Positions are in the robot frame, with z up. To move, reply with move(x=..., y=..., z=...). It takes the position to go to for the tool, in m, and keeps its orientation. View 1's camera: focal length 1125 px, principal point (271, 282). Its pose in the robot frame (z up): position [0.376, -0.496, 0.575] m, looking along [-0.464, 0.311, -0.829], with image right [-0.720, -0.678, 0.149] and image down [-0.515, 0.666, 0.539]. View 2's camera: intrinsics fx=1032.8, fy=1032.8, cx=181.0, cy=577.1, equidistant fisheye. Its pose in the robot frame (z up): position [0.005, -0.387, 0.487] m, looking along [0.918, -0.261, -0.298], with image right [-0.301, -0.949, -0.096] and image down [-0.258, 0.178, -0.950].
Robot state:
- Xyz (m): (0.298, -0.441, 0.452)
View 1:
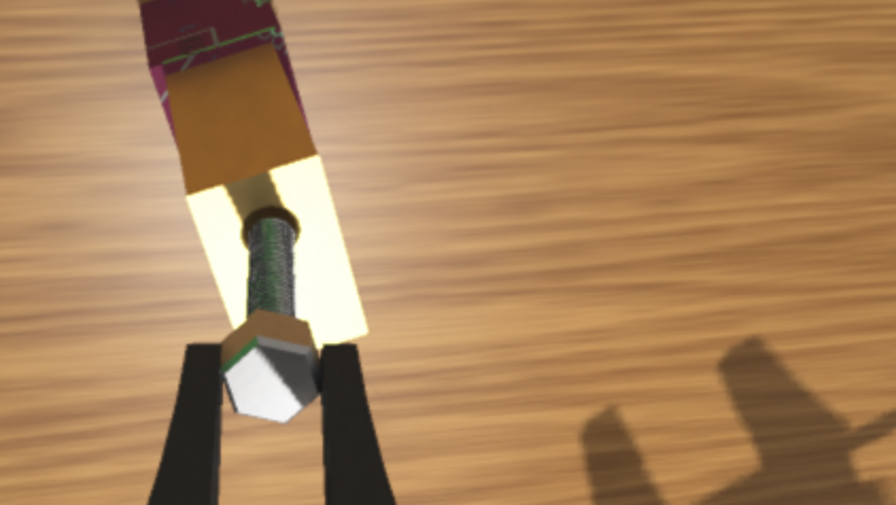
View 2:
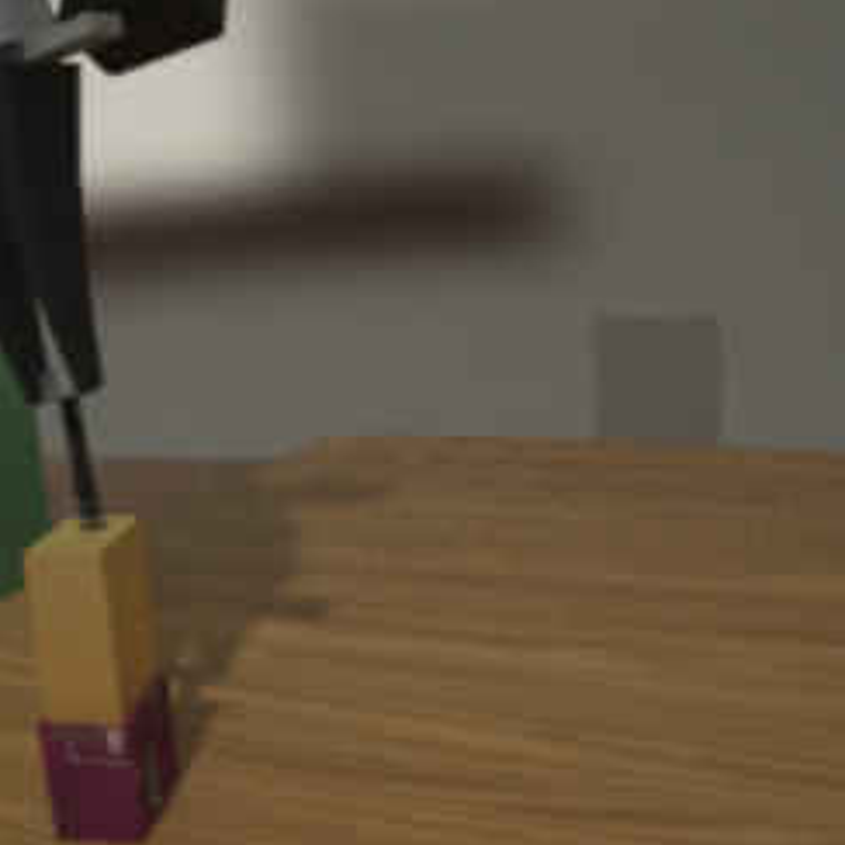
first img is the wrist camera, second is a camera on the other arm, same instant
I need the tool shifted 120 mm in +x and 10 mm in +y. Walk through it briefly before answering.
Now at (0.298, -0.441, 0.452)
Move by (0.120, 0.010, 0.000)
x: 0.298 + 0.120 = 0.418
y: -0.441 + 0.010 = -0.431
z: 0.452 + 0.000 = 0.452
Final answer: move(x=0.418, y=-0.431, z=0.452)
